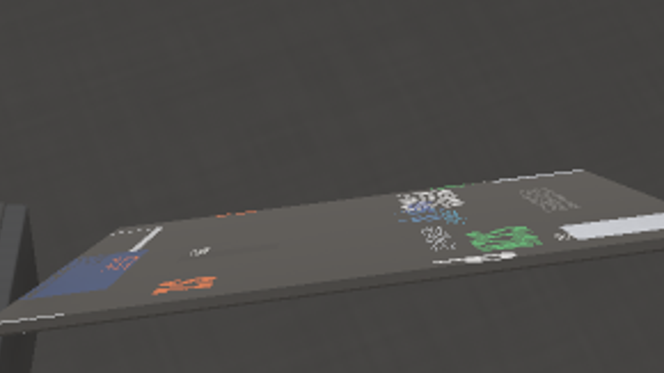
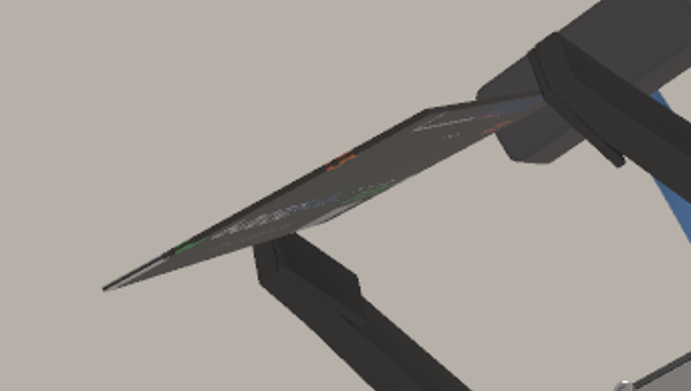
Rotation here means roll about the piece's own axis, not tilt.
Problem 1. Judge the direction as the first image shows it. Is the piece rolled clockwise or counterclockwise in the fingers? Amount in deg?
Counterclockwise, 5°
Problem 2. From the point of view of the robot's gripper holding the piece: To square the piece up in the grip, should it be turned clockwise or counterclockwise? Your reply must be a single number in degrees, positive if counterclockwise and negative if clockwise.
-5
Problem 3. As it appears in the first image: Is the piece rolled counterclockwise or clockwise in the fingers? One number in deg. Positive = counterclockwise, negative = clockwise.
5
